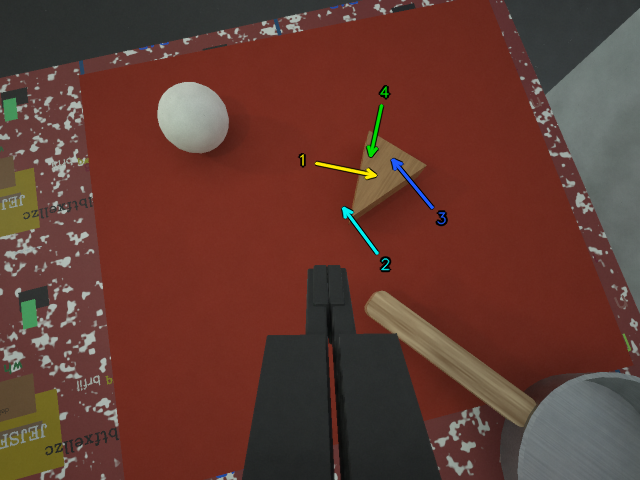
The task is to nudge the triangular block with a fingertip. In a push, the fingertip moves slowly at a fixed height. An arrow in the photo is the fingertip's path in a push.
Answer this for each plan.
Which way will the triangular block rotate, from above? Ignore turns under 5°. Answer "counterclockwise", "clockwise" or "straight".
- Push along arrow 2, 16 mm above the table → clockwise
